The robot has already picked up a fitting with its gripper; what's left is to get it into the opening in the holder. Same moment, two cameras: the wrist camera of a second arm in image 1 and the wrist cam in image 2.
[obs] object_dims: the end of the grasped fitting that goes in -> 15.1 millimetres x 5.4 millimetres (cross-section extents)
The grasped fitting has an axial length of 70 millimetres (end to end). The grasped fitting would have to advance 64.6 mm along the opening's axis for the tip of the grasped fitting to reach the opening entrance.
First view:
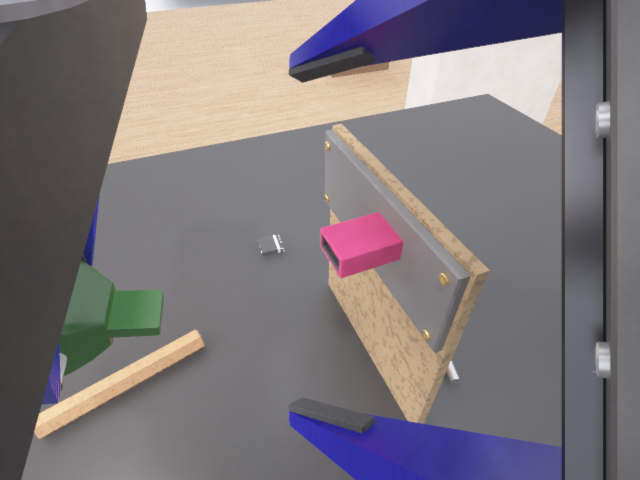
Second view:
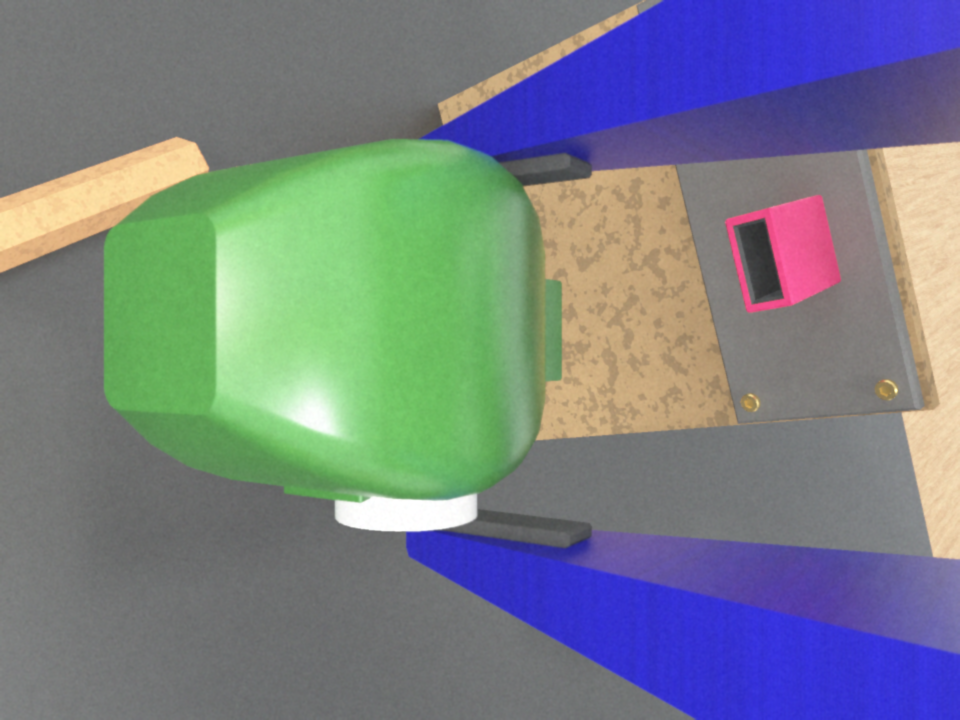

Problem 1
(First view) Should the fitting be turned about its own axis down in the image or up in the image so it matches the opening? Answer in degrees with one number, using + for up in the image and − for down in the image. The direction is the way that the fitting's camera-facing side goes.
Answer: +9

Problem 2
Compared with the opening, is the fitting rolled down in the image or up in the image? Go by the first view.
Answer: down

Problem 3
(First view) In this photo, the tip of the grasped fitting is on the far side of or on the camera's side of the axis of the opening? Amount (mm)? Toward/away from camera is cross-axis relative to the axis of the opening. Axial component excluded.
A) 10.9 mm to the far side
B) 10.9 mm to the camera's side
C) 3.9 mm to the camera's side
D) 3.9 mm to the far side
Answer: D

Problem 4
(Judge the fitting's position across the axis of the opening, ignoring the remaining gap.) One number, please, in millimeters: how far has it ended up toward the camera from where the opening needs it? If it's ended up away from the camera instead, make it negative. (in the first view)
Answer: -3.9 mm

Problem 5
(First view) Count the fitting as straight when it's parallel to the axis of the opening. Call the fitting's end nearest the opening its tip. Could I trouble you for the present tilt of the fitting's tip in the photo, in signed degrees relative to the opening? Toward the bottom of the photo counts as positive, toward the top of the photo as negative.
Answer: +16°

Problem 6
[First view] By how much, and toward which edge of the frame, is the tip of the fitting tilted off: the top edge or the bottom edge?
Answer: 16° toward the bottom edge

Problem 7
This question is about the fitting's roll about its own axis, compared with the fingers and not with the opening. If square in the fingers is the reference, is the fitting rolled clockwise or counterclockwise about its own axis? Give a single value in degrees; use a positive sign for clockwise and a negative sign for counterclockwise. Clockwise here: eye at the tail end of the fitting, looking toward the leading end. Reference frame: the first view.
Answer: 0
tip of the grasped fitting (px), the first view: (161, 312)
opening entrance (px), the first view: (330, 253)
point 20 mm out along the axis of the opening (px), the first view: (281, 267)
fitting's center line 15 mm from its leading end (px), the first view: (114, 313)
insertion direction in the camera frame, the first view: [0.92, -0.26, 0.29]
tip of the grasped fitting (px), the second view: (547, 331)
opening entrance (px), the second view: (758, 261)
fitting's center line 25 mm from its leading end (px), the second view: (453, 327)
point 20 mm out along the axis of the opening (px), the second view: (711, 278)
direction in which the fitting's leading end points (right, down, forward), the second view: [0.56, 0.00, 0.83]
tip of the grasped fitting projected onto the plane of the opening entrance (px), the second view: (736, 264)
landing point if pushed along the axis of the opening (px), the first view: (329, 260)
